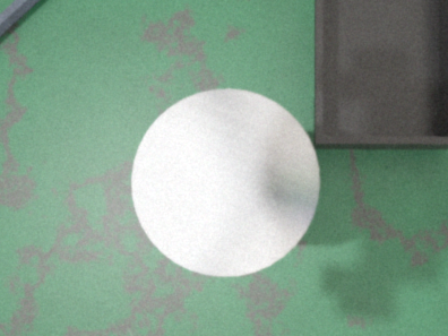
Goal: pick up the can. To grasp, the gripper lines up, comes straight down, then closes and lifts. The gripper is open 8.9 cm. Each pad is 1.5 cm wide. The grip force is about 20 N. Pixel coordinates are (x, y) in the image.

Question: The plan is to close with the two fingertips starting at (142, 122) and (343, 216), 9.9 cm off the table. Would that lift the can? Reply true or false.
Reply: true
